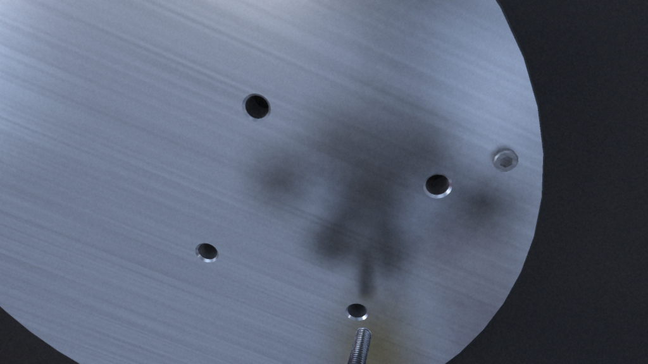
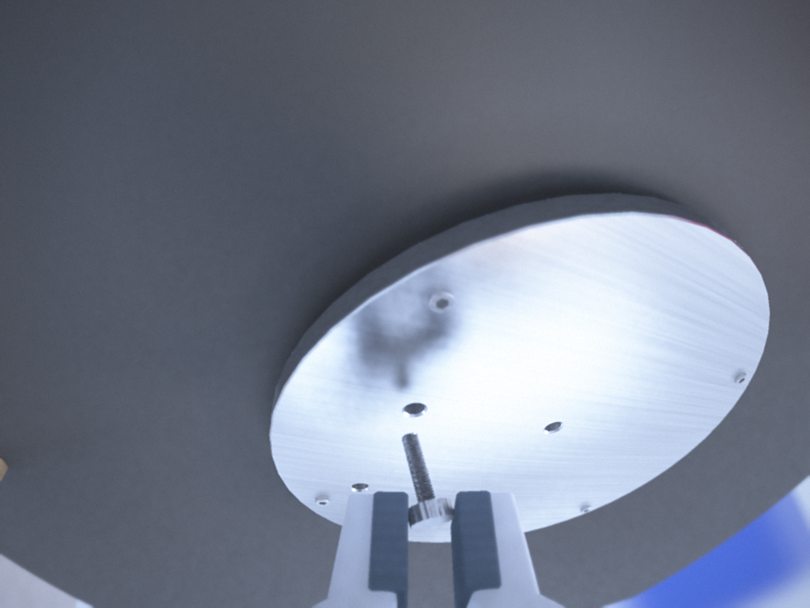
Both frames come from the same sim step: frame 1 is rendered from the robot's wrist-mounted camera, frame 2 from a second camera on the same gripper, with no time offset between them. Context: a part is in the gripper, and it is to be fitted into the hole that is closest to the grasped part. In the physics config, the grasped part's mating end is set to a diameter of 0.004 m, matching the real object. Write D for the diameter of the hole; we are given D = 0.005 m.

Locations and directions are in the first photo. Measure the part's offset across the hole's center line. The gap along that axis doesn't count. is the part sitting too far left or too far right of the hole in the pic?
too far right
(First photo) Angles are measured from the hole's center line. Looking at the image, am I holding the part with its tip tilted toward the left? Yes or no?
No
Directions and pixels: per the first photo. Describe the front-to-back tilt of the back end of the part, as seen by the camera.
Leaning toward the camera
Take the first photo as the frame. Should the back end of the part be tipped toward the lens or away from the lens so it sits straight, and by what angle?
Away from the lens, 8°
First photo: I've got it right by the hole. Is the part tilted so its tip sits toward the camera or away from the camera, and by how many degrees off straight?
Tip away from the camera, 8°
